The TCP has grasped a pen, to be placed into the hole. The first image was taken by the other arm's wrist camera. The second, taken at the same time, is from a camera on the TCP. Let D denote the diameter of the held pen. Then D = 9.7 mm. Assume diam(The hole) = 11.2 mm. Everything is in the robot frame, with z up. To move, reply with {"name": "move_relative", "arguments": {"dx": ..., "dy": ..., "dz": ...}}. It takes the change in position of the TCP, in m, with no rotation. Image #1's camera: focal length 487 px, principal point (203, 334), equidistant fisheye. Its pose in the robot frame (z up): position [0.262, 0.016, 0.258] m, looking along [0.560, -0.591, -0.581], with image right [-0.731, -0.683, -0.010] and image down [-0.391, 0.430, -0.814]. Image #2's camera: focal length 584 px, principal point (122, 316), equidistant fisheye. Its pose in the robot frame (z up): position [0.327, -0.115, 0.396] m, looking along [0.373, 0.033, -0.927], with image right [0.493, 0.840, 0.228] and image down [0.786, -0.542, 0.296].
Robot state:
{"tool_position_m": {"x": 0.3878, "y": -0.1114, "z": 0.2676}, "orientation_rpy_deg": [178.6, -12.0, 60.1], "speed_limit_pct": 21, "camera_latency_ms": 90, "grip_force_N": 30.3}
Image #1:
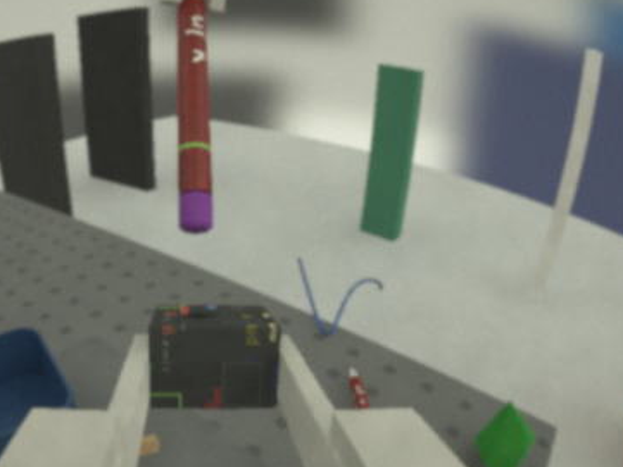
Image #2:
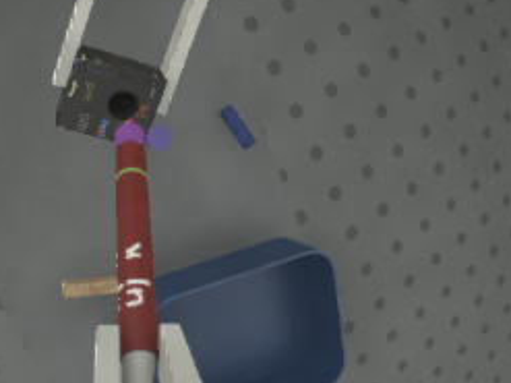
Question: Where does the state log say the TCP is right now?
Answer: {"x": 0.3878, "y": -0.1114, "z": 0.2676}
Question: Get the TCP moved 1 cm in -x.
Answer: {"name": "move_relative", "arguments": {"dx": -0.0100, "dy": 0.0000, "dz": 0.0000}}
